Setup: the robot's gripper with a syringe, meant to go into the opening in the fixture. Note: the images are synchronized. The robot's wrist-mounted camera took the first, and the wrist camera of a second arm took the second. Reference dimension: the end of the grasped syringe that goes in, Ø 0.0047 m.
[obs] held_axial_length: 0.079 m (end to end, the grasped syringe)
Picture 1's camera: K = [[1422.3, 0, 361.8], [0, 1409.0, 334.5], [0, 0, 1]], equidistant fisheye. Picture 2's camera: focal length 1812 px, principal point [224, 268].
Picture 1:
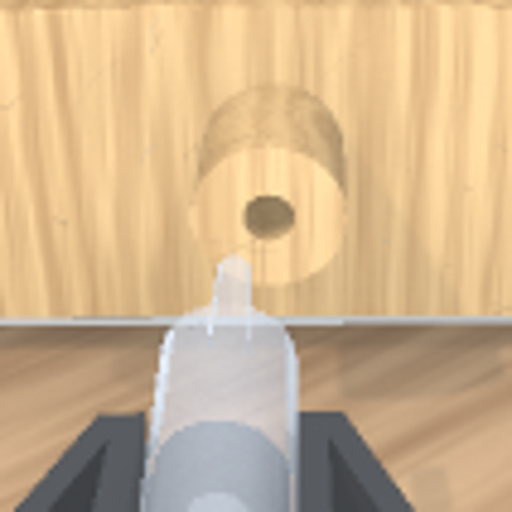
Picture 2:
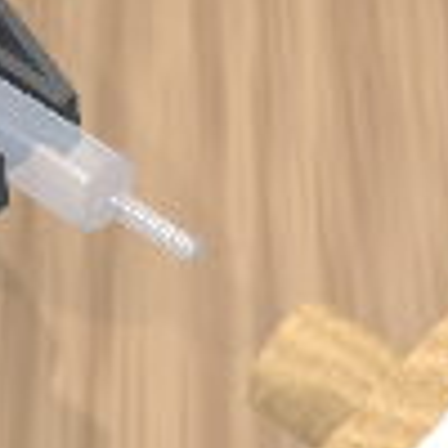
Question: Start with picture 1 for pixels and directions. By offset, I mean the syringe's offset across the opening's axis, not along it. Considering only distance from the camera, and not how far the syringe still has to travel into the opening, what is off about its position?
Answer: It is too close to the camera

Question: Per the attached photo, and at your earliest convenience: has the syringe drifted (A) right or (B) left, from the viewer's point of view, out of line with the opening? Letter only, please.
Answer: B
